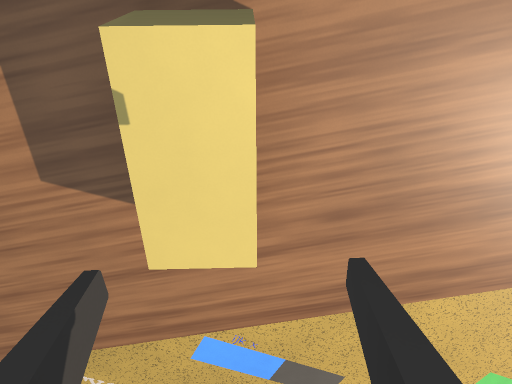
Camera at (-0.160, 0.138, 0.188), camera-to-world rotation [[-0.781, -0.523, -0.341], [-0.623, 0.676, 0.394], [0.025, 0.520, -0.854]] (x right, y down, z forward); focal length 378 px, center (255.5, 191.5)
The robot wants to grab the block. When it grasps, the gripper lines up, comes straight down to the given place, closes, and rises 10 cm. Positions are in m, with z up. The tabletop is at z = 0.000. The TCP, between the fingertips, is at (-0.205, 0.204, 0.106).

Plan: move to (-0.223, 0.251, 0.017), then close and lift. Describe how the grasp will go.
It's held firmly, and lifts cleanly.

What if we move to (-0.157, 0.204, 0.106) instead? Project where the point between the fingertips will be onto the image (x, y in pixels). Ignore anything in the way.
(74, 193)

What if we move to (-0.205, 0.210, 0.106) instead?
(215, 286)

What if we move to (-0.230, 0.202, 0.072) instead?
(284, 240)

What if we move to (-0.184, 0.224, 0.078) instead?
(151, 228)

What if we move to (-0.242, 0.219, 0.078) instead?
(282, 291)

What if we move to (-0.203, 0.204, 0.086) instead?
(225, 234)

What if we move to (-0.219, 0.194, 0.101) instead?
(285, 267)

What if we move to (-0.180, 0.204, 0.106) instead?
(153, 236)
